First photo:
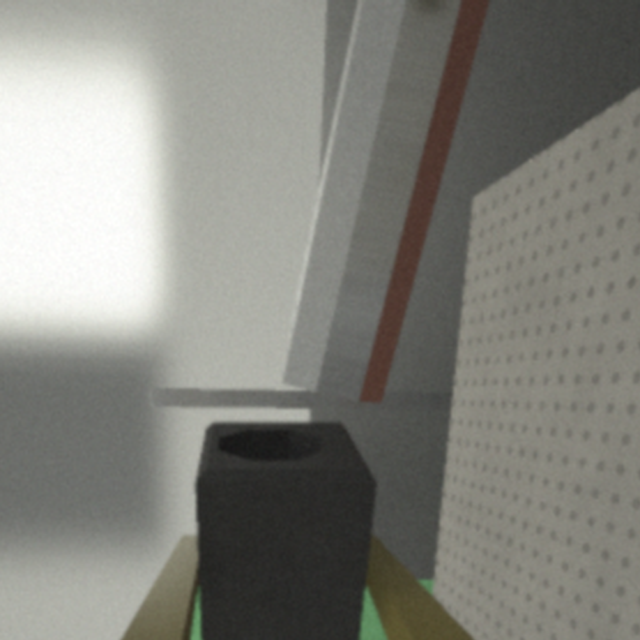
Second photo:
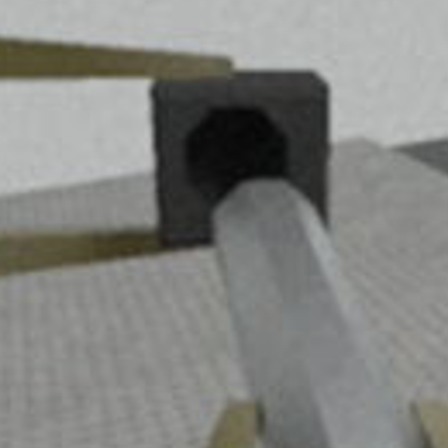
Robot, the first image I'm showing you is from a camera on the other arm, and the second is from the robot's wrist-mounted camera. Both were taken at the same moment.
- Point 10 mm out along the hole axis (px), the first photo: [271, 396]
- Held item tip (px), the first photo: [328, 391]
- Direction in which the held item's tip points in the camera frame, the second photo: [-0.17, -0.59, 0.79]
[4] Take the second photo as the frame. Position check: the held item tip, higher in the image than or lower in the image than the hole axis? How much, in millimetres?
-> 12.5 mm lower
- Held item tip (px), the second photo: [263, 228]
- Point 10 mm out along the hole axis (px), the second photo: [237, 169]
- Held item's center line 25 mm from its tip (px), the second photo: [283, 284]
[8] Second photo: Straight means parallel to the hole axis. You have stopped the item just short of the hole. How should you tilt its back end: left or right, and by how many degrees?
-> Left, 7°
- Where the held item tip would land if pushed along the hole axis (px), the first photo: [325, 436]
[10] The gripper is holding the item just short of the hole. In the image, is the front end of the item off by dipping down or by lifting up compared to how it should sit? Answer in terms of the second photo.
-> up
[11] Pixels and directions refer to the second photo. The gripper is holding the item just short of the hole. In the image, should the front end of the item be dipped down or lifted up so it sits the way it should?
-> down
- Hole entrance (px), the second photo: [237, 160]
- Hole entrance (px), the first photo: [270, 443]
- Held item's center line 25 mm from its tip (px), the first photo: [359, 264]
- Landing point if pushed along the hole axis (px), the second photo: [262, 218]
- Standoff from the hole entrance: 9.9 mm
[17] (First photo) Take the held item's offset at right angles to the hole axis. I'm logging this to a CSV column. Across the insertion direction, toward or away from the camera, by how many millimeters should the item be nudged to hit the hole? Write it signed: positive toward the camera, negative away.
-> 6.4
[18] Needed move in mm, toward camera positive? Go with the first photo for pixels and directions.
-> 6.4 mm
